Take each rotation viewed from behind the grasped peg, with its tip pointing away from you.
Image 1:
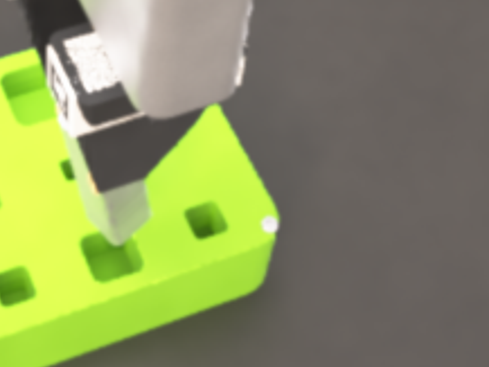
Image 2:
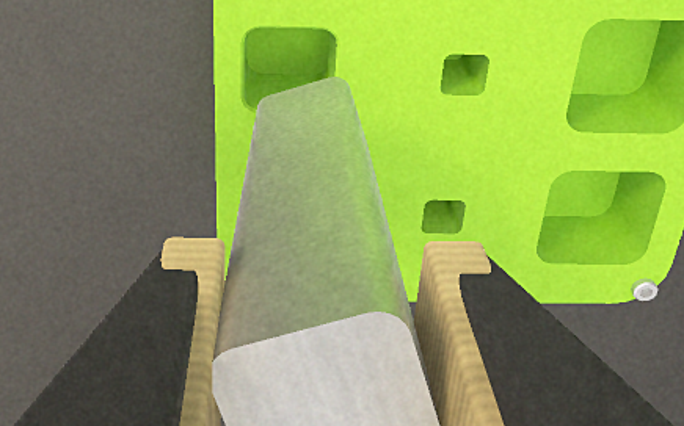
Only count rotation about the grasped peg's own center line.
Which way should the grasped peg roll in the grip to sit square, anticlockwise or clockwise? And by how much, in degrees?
19 degrees clockwise
